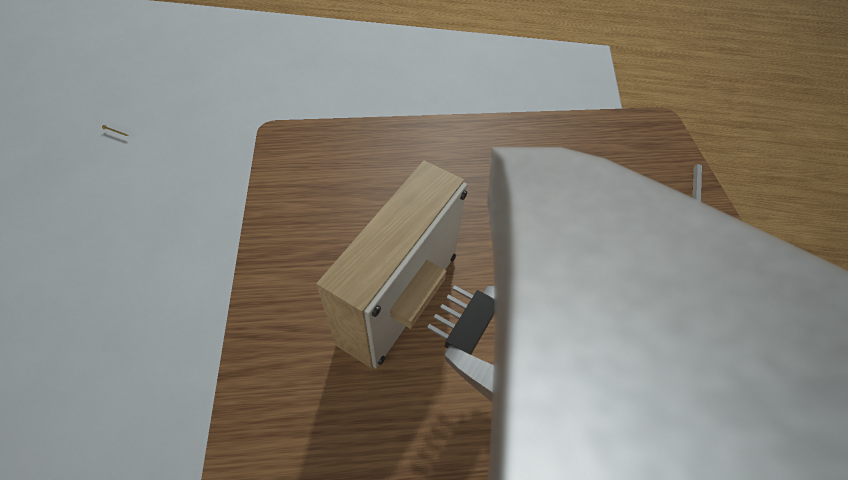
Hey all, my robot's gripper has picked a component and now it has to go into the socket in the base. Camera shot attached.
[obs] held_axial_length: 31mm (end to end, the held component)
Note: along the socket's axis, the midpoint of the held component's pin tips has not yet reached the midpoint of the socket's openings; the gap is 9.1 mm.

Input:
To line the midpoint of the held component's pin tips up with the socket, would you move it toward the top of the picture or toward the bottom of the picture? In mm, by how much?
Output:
0.1 mm up
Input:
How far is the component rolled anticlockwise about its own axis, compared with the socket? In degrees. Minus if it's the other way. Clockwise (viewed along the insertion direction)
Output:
0
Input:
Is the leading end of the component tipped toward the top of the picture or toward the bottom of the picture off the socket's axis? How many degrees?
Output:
0 degrees
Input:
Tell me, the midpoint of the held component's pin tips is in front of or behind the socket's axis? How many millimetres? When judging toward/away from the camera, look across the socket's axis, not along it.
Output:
Unclear from this view: somewhere between 11.0 mm in front and 2.0 mm behind. A closer look or another angle would help.
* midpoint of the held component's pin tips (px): (441, 306)
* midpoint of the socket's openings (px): (429, 299)
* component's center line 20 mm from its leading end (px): (469, 321)
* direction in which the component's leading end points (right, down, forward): [-0.85, -0.44, 0.27]
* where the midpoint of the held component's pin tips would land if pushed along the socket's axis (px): (429, 299)
